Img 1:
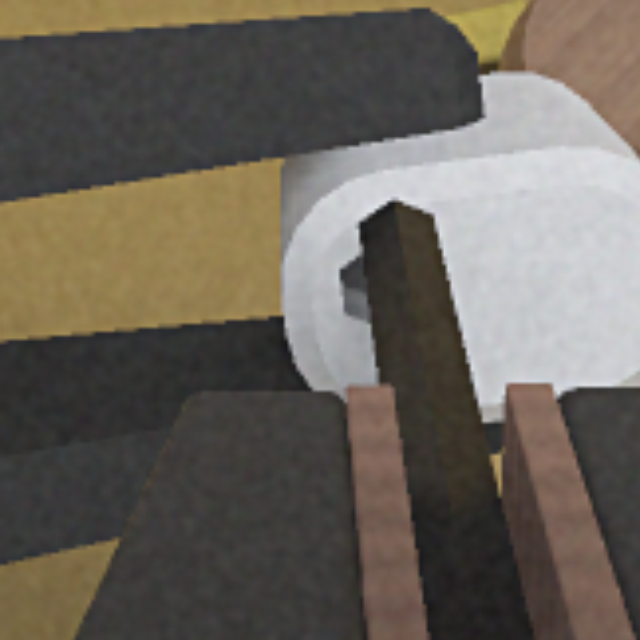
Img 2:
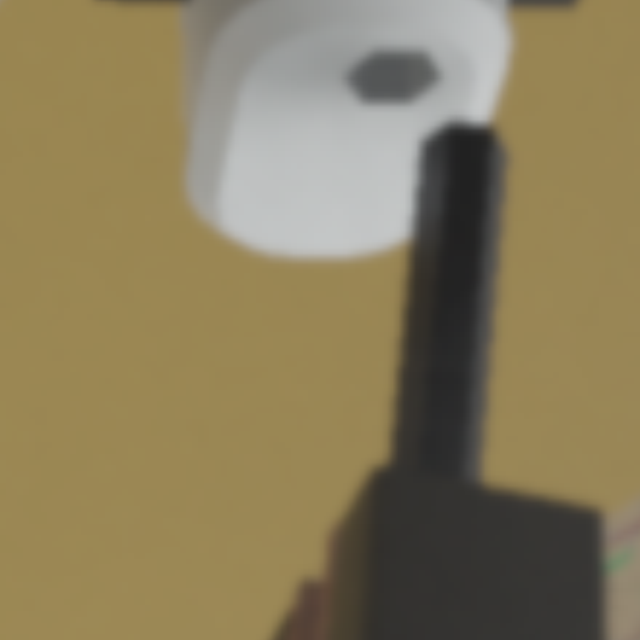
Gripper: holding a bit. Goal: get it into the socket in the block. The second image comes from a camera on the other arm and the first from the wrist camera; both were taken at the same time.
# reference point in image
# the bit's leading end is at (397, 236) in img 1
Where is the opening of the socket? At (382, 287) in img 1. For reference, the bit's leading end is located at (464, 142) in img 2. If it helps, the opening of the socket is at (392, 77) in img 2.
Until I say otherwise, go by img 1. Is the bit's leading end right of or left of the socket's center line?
right
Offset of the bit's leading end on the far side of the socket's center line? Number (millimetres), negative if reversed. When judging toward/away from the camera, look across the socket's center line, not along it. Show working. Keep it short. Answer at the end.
Img 1: tip at (397, 236), socket at (382, 287)
Img 2: tip at (464, 142), socket at (392, 77)
Let g be the gap along the axis, d the offset away from img 1's camera, and s the offset to the right in img 1
s ≈ 1.5 mm
In img 1 it looks -2.6 mm out along the axis: 0.31 g + 0.95 d - 0.02 s = -2.6
In img 2 it looks 3.8 mm out along the axis: 0.8 g - 0.07 d + 0.6 s = 3.8
Solving: g = 3.3 mm, d = -3.8 mm
Answer: -3.8
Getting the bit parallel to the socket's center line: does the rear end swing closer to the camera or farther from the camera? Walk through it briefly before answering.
Tip at (397, 236)
30 mm back along its center line: (452, 542)
If it were straight, that would be at (453, 445)
The difference has a component of 97.7 px farther from the camera
At about 23.66 px/mm, that's 97.7 / 23.66 = 4.1 mm
Its rear end leans asin(4.1 / 30) = 8° that way, so its tip points closer to the camera
Answer: closer
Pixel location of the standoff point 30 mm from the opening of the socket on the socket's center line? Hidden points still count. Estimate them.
(428, 505)
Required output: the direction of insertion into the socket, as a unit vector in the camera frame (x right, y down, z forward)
[0.02, -0.19, 0.98]
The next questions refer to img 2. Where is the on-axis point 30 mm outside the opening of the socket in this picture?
(424, 566)
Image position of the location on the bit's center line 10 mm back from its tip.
(450, 295)
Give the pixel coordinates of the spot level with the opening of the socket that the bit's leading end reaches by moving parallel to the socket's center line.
(460, 91)
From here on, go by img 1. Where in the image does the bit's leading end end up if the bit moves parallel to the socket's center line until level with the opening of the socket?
(393, 220)
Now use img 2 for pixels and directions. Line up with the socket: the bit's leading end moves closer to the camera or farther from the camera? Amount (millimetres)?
2.0 mm closer
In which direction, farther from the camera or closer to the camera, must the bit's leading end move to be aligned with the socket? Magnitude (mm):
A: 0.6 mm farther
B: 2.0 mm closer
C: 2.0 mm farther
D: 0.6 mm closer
B
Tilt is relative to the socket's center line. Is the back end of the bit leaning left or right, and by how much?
Left, 8°
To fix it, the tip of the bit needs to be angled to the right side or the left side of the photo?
It needs to be angled to the left side.
